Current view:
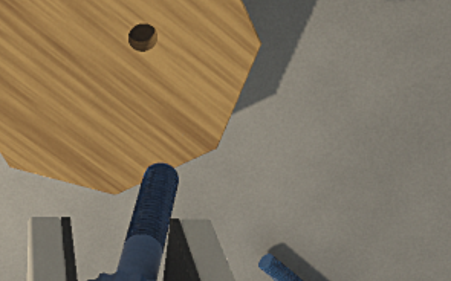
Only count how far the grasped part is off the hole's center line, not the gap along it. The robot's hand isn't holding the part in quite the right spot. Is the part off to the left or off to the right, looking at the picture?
It's off to the left.
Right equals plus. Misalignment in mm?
-1.4 mm
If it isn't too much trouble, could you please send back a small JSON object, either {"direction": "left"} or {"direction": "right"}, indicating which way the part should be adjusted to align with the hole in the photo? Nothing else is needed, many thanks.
{"direction": "right"}
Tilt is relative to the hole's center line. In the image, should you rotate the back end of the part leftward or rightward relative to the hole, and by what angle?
Rightward, 12°
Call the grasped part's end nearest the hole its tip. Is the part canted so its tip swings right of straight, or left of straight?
Right
